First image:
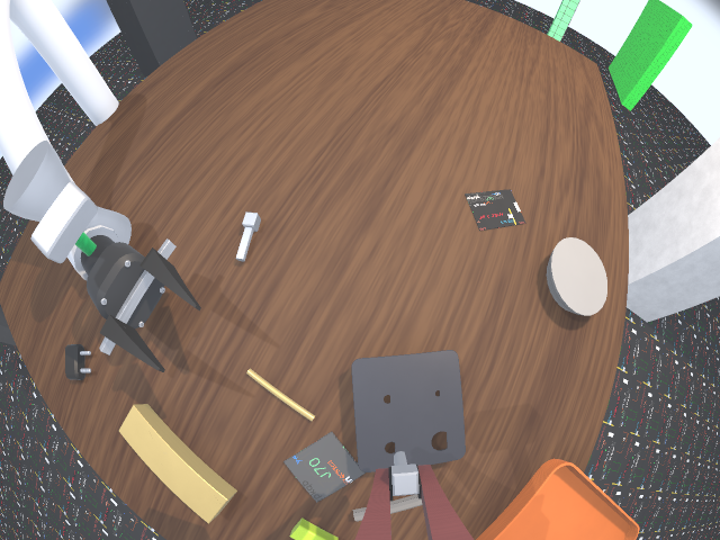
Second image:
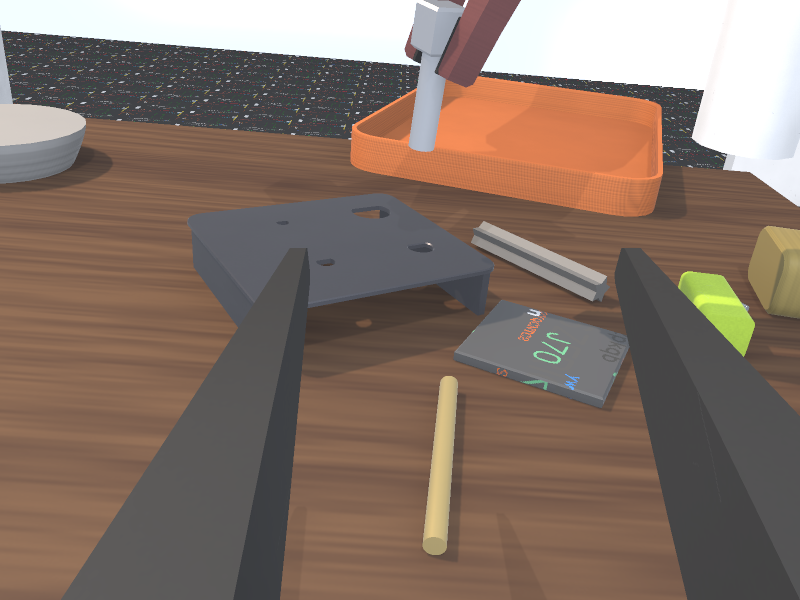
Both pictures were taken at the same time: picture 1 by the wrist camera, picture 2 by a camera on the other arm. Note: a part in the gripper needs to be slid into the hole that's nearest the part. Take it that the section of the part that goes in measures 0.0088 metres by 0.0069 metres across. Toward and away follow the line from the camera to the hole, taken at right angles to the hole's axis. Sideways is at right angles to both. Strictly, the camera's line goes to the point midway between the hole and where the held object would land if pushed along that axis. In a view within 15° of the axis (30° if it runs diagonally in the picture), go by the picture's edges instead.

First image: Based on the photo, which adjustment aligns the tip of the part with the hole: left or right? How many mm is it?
Left, 2 mm
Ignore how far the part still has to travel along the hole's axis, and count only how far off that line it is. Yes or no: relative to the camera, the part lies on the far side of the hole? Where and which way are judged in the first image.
No
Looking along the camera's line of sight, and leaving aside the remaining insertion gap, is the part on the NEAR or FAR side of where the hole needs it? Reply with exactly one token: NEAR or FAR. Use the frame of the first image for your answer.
NEAR
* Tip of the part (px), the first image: (400, 457)
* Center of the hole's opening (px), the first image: (391, 448)
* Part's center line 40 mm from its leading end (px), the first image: (404, 480)
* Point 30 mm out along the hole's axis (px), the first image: (397, 459)
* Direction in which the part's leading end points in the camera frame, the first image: [0.08, 0.33, 0.94]
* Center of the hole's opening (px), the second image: (420, 246)
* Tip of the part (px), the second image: (421, 146)
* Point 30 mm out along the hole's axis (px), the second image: (428, 166)
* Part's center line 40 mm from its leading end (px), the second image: (440, 24)
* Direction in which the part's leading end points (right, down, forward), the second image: [-0.14, 0.84, 0.53]
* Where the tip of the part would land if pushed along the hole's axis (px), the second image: (411, 246)
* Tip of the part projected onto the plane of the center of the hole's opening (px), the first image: (392, 444)
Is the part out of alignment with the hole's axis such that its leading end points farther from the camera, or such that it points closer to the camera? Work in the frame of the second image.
Farther
